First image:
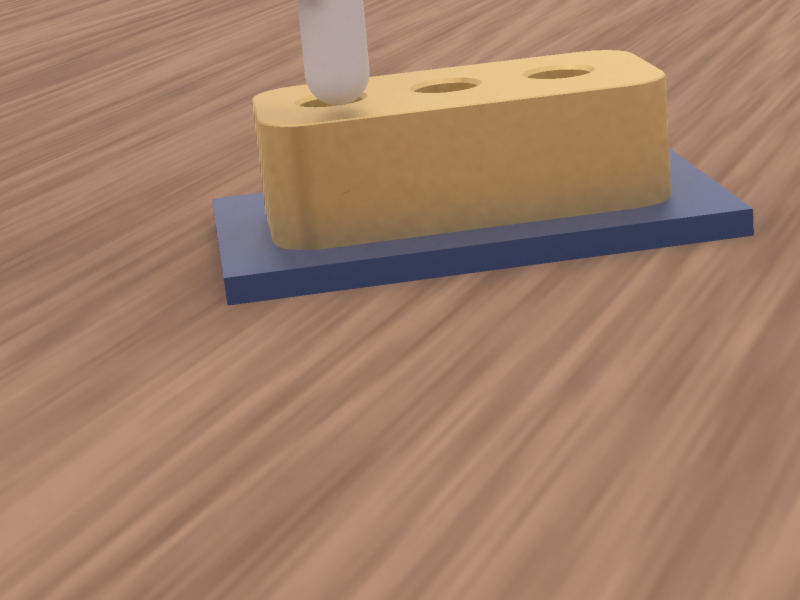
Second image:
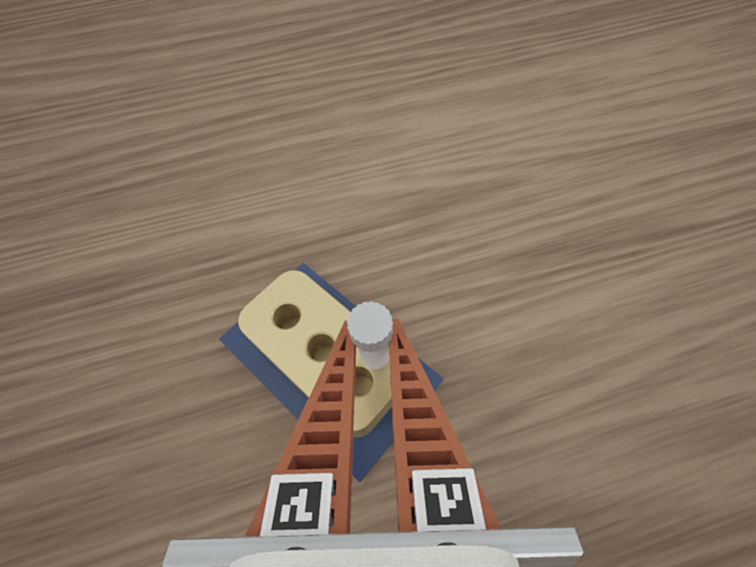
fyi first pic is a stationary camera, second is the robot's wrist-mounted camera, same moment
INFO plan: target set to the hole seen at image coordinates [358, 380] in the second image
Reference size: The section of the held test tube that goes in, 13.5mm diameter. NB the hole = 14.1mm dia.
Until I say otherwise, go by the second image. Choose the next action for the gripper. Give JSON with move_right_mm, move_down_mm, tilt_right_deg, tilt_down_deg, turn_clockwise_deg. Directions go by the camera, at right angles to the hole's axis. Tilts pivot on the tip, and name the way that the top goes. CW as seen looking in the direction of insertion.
{"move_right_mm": -8.1, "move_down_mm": 10.2, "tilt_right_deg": 1, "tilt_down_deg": 0, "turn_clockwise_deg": 0}
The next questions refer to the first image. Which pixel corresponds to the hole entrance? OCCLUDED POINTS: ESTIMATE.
[331, 99]
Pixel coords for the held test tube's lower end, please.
[340, 104]
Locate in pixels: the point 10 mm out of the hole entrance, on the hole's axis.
[326, 53]
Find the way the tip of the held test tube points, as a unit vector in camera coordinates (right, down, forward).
[0.09, 0.95, 0.30]
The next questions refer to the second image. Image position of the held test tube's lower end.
[375, 358]
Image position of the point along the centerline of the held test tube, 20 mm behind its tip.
[373, 345]
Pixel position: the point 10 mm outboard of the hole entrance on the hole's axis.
[356, 375]
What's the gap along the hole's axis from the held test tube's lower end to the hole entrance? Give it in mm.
1.2 mm
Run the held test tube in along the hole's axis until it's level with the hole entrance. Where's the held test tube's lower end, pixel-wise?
[375, 359]
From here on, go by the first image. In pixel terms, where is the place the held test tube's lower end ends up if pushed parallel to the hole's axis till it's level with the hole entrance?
[340, 110]
